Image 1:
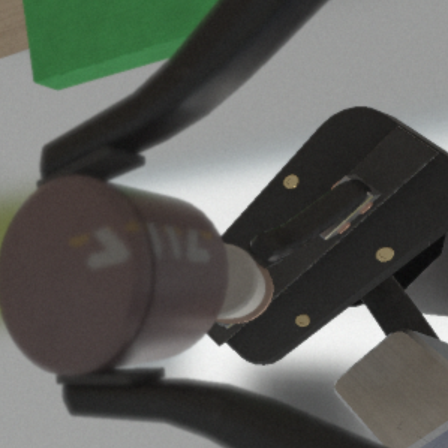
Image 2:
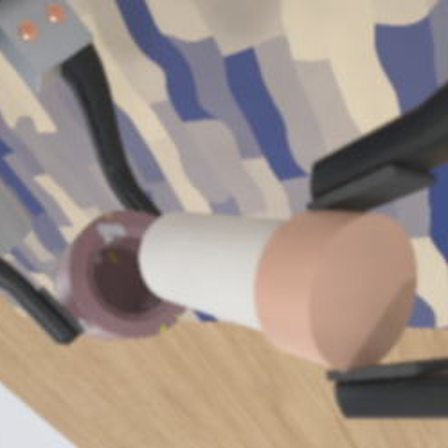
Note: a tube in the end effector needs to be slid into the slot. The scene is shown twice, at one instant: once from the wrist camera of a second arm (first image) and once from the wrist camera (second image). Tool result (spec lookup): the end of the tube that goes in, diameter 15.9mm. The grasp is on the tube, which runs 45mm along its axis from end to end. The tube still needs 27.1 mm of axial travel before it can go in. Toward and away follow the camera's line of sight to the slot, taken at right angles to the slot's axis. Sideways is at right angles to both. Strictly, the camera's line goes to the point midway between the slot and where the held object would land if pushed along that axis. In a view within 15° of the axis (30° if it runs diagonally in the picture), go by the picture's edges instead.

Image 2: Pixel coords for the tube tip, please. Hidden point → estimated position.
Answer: (177, 256)

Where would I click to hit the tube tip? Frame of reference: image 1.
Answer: (215, 280)

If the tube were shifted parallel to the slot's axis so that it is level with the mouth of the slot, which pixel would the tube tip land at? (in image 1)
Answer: (144, 279)

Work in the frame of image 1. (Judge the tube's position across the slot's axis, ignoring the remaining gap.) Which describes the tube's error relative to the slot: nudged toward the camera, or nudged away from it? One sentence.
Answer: It's nudged away from the camera.

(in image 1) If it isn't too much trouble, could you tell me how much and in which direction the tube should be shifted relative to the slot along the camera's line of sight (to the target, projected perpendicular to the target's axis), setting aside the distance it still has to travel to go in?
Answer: 1 mm toward the camera

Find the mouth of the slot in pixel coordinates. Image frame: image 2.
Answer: (134, 274)

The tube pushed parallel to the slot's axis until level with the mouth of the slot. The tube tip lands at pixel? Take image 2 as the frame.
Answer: (137, 275)

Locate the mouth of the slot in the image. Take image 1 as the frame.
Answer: (147, 280)

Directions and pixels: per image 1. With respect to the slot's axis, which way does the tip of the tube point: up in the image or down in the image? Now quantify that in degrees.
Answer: Up, 4°

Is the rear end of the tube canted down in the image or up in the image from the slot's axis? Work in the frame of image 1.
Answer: Down

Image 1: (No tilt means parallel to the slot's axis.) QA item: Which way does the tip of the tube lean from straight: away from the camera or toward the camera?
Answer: The tip leans 18° toward the camera.

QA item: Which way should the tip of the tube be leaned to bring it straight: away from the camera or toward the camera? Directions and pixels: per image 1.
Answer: The tip should be leaned 18° away from the camera.

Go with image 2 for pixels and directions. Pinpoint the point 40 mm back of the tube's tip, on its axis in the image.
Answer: (338, 290)

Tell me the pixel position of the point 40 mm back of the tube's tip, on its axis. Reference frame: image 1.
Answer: (234, 290)

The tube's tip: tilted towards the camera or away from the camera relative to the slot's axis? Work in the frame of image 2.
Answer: Towards

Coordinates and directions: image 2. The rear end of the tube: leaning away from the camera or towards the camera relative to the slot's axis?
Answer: Away
